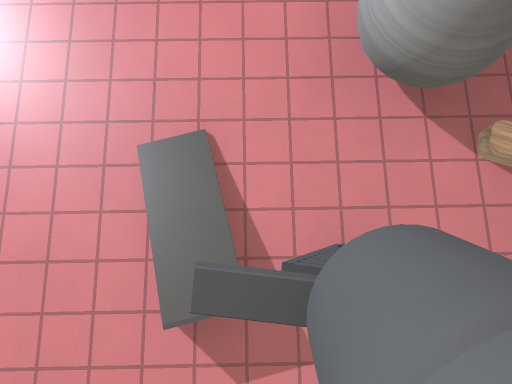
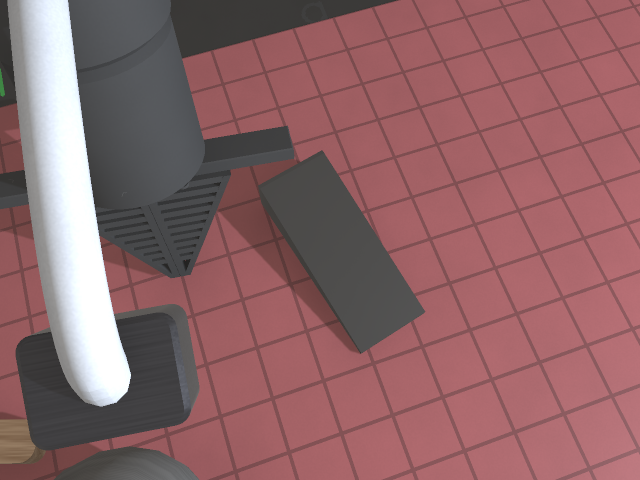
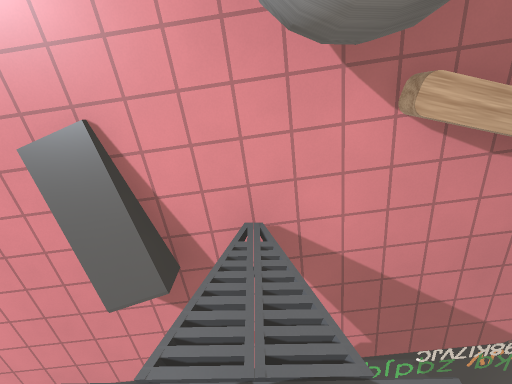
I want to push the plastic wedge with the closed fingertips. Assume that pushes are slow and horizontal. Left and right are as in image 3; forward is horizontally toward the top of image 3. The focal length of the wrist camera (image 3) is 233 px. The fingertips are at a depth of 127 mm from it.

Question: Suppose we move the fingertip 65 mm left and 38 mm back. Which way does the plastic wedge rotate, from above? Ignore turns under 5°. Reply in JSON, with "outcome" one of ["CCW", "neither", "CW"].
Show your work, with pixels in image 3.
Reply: The push goes from (253, 226) to (146, 281).
In image 3, it goes mostly left.
The center of mass is at (115, 238).
The push's line passes below the center of mass.
Pushing left, below the center of mass, turns it clockwise.
Answer: {"outcome": "CW"}

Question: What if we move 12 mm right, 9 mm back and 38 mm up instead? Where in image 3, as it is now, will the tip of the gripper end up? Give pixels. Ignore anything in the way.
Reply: (282, 292)

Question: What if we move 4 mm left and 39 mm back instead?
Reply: (246, 282)
